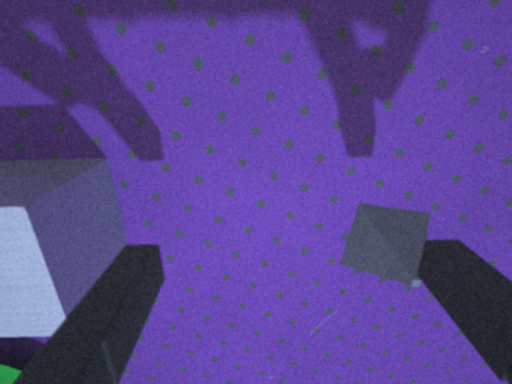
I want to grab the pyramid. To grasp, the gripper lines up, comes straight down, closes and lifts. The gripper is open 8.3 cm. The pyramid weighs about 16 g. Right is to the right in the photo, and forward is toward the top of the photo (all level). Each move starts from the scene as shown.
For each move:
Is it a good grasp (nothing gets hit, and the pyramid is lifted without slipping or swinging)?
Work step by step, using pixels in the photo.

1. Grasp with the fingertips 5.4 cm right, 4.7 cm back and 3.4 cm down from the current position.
Open fingertips: [304, 298] and [473, 296]
Their height above the table: 2.1 cm
Way in: clear.
Between the pads: nothing. They close 0.4 cm to the side of it.
Answer: No.

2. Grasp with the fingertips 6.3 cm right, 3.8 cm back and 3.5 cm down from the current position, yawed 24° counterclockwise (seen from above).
Open fingertips: [327, 309] and [497, 250]
Their height above the table: 2.0 cm
Way in: clear.
The fingers overlap it by 0.9 cm from their tips.
They meet a corner or a slope.
That's too steep for friction to hold.
Answer: No.
